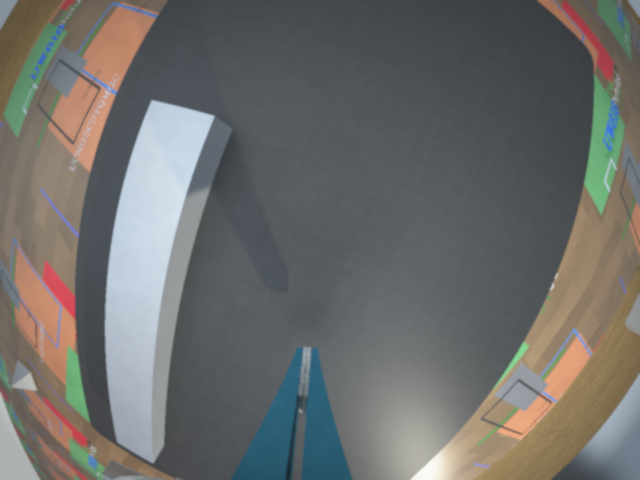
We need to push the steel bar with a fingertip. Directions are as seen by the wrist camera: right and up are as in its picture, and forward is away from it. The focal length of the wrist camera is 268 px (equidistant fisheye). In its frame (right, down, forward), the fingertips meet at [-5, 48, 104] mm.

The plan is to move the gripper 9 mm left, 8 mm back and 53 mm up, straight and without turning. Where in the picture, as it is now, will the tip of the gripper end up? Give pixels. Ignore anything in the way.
[279, 225]

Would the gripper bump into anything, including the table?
No

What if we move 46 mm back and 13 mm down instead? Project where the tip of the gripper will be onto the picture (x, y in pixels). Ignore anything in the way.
[301, 456]

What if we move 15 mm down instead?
[307, 385]

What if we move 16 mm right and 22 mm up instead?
[346, 303]

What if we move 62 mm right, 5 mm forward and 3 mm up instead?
[443, 337]

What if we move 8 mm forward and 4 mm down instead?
[308, 355]
